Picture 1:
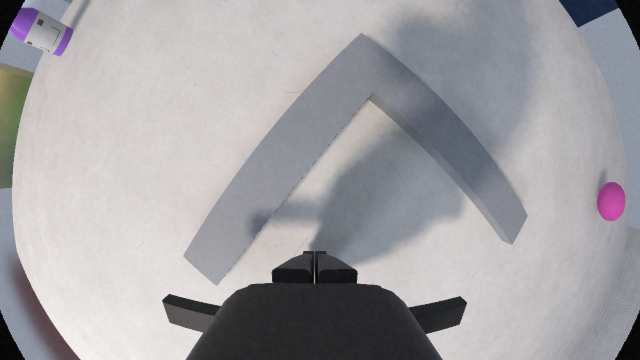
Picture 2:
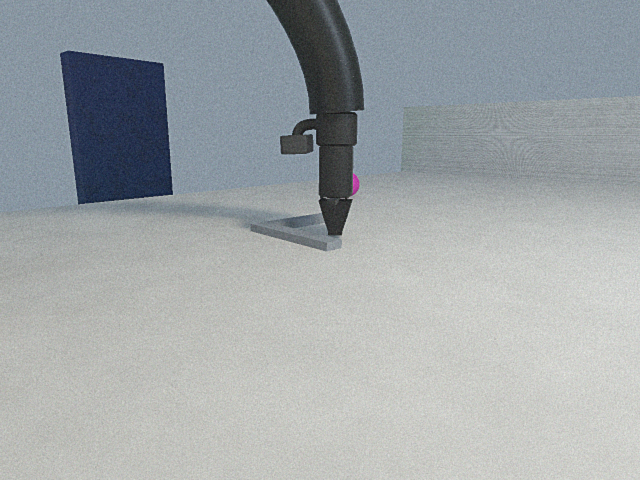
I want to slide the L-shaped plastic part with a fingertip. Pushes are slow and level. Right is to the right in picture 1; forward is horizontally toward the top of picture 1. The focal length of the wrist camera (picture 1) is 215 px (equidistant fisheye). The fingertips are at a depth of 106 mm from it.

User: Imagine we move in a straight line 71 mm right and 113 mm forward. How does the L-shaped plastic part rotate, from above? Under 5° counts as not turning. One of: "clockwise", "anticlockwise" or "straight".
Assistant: straight

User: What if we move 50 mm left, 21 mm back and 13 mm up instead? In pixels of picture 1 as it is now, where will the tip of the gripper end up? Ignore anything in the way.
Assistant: (221, 305)

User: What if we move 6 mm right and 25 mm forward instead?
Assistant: (325, 220)
